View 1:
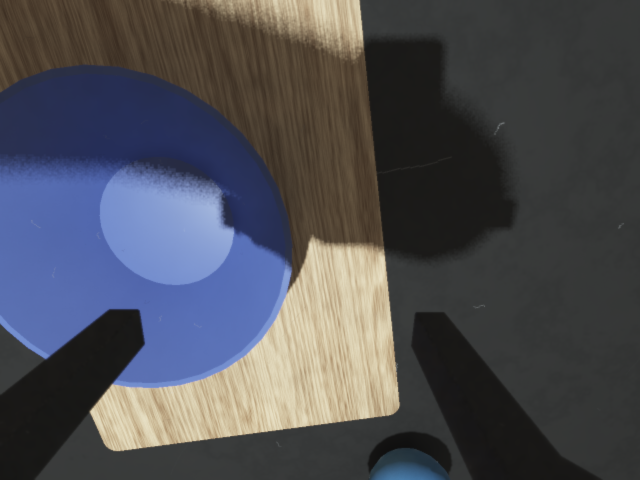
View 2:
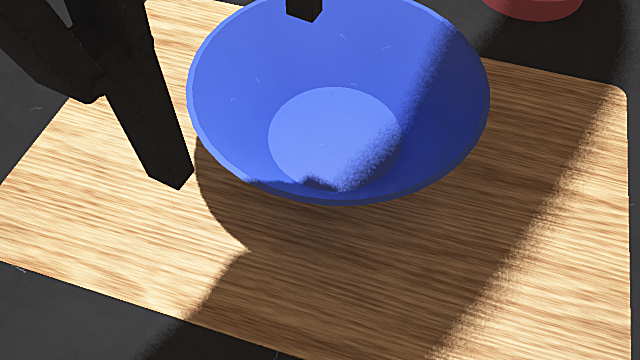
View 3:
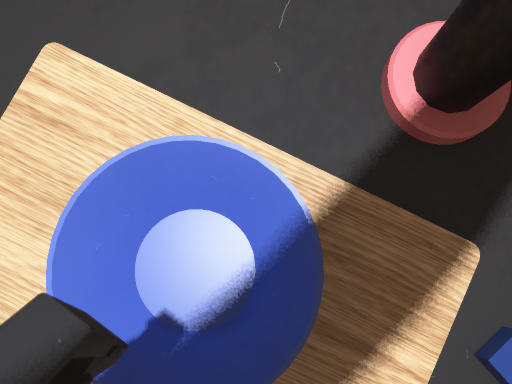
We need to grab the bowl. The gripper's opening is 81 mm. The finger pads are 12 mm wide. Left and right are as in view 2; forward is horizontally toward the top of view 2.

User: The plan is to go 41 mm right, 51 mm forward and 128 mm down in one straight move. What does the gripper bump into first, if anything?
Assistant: The bowl
